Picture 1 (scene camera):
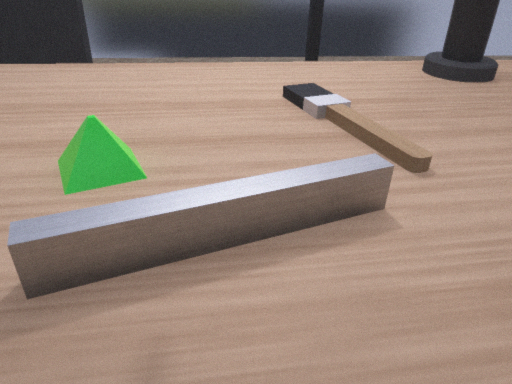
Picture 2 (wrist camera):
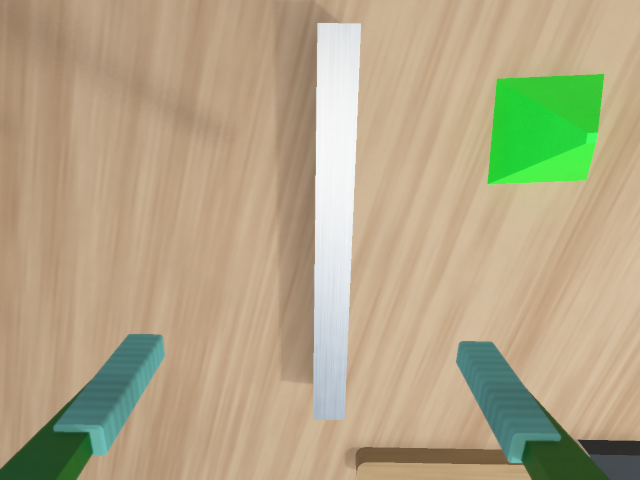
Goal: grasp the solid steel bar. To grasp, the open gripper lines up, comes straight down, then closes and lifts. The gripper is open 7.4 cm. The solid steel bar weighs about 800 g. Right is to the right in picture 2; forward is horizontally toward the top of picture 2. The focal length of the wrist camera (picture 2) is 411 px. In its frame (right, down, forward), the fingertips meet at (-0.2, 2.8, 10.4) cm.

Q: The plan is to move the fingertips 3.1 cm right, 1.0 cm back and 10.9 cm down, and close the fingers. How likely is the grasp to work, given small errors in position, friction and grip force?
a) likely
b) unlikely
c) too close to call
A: a
